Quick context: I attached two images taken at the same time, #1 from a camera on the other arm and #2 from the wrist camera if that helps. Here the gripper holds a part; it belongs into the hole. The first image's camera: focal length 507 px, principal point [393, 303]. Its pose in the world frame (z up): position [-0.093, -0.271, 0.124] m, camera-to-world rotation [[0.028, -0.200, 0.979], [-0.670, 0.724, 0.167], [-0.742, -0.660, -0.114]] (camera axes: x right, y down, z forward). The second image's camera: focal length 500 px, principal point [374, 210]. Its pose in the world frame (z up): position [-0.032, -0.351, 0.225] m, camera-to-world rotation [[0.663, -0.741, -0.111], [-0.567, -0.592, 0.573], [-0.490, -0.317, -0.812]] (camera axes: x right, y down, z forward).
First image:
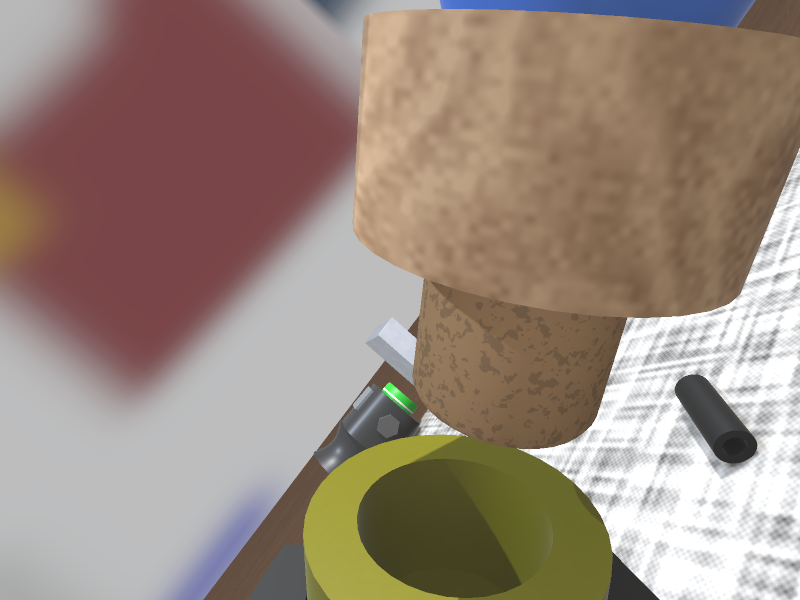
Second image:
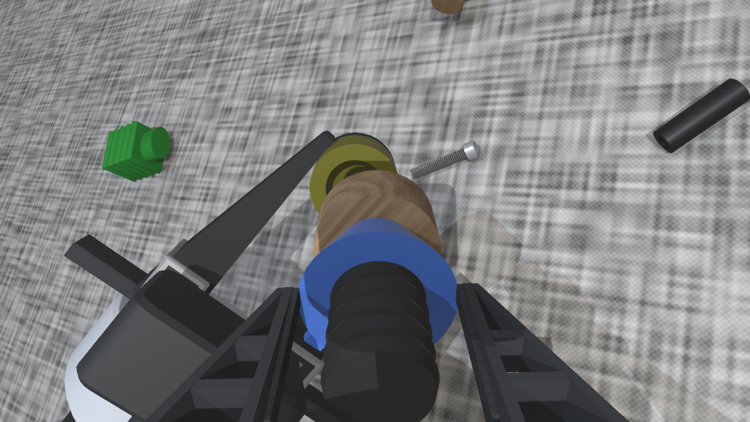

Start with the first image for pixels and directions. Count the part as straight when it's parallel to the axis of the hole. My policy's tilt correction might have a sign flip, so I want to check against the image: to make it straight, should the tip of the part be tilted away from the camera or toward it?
The tip should be tilted toward the camera.

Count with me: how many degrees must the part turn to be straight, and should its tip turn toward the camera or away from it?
6 degrees, toward the camera.

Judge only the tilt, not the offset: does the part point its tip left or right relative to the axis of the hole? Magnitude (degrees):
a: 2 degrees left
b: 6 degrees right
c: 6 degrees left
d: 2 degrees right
c

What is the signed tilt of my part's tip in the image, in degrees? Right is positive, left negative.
-6°

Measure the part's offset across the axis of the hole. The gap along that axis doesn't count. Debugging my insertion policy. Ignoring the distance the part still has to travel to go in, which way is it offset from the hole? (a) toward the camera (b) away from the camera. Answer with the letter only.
b

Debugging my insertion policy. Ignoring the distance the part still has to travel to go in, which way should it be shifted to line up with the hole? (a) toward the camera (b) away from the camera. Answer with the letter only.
a
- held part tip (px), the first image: [501, 390]
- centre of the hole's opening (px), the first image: [453, 515]
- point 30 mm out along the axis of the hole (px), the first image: [466, 206]
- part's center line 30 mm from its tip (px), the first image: [571, 54]
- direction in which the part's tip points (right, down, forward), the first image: [-0.09, 0.90, 0.42]
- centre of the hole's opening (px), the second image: [354, 188]
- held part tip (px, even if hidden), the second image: [375, 198]
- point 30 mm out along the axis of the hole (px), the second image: [353, 219]
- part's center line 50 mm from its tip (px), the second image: [378, 299]
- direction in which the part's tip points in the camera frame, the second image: [-0.01, -0.45, 0.89]
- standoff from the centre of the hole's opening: 11 mm
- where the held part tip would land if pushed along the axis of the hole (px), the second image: [375, 188]
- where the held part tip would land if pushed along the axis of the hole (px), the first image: [494, 487]
